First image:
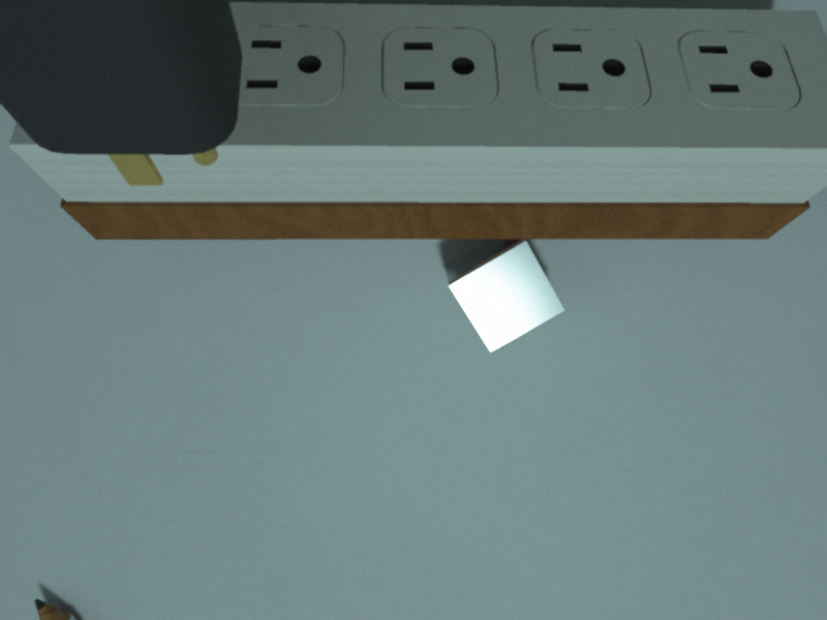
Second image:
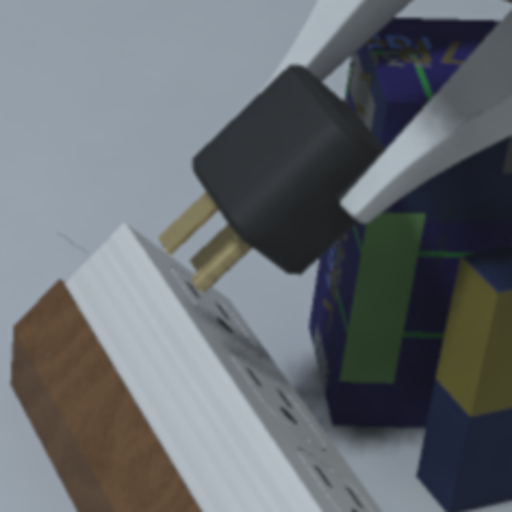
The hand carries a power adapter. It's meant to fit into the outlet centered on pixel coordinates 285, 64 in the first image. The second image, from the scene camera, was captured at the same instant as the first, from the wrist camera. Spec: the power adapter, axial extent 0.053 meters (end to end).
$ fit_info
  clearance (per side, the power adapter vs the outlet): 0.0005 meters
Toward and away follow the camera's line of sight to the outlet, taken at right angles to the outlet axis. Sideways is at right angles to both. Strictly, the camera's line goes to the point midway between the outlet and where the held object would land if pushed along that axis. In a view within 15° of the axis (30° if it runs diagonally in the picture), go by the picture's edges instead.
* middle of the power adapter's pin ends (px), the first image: (177, 157)
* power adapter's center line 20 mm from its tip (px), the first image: (138, 83)
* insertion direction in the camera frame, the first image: [-0.03, 0.36, 0.93]
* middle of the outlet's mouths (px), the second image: (278, 400)
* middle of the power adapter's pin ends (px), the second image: (187, 271)
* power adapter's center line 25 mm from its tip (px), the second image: (263, 200)
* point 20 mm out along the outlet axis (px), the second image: (336, 343)
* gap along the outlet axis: 8.6 mm
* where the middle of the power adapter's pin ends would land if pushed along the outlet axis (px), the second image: (162, 296)
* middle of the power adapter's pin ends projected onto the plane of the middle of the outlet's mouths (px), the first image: (192, 181)

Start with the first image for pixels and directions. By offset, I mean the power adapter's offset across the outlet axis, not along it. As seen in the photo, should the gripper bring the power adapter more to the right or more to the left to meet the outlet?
It should bring it more to the right.

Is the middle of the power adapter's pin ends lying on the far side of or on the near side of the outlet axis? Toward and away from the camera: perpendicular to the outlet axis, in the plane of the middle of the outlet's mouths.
near side

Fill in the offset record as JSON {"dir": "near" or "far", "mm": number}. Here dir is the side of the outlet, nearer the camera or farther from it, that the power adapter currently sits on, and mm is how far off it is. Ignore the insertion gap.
{"dir": "near", "mm": 24.8}

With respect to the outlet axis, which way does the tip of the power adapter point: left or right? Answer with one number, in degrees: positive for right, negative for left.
-3

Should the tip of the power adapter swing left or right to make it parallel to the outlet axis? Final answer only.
right

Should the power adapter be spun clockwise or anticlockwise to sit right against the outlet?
clockwise

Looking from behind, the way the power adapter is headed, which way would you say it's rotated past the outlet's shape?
Counterclockwise.
